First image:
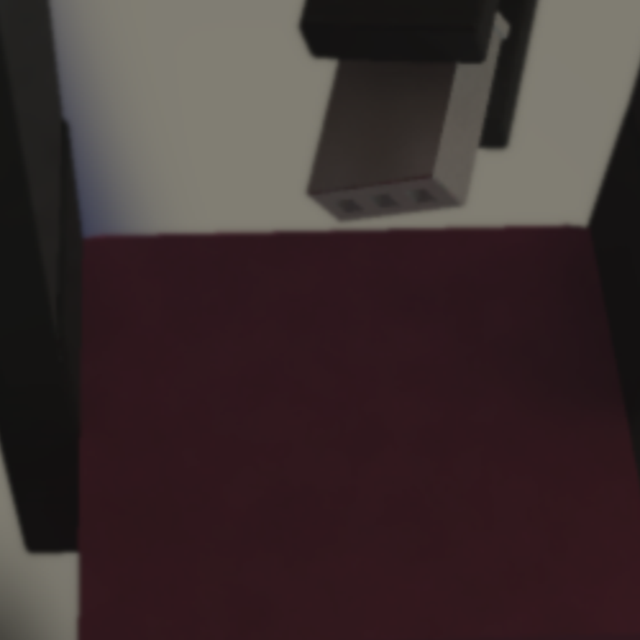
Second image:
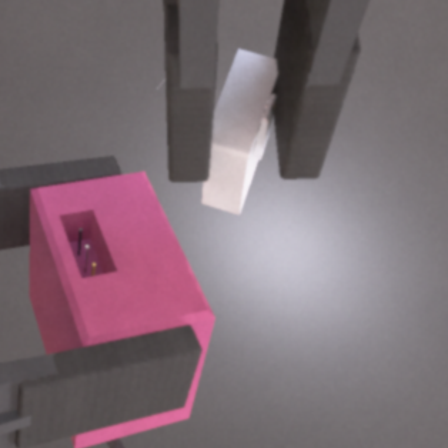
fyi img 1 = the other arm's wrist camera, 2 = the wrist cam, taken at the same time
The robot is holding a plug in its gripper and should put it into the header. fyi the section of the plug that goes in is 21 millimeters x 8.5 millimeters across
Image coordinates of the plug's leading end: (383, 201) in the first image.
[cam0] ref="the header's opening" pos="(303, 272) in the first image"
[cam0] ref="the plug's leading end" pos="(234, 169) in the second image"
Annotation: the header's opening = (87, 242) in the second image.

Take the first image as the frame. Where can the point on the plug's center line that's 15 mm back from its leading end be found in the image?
(405, 104)
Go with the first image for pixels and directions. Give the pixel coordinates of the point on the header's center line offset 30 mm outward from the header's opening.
(288, 66)
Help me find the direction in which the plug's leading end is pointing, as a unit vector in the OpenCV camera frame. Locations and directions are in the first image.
[-0.23, 0.94, -0.25]
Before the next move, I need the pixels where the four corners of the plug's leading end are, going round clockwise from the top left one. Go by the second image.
(230, 126), (266, 136), (239, 215), (201, 204)
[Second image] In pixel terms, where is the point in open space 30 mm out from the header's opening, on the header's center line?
(95, 152)
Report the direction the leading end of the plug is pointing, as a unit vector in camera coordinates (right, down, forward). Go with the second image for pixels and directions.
[-0.02, 0.48, 0.88]
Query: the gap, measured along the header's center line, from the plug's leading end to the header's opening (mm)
32.2
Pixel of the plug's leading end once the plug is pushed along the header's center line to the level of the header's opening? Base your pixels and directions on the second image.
(211, 264)
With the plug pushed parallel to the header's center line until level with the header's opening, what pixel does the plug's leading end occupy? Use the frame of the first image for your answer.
(406, 403)
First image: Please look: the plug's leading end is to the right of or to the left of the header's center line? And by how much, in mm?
10.4 mm right
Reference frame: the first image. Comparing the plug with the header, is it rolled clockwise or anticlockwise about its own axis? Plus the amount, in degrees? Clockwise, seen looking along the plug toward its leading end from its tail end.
38° clockwise
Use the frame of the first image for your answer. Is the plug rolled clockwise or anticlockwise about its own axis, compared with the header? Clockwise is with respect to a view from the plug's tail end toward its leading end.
Clockwise
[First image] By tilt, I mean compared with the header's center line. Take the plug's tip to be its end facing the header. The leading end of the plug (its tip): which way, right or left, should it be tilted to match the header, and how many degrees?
Right, 17°
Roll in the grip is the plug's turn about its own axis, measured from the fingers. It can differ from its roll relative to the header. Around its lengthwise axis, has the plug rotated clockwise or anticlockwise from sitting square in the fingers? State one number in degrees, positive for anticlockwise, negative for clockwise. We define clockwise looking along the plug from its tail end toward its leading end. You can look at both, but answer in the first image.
-21
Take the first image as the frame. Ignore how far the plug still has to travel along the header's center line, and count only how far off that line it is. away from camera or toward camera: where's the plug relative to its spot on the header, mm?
away from camera, 29.6 mm
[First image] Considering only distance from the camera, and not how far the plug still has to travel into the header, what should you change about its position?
Move it closer to the camera
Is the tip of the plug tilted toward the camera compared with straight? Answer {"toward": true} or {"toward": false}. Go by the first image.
{"toward": false}
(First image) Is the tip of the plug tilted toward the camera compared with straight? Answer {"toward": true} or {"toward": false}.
{"toward": false}
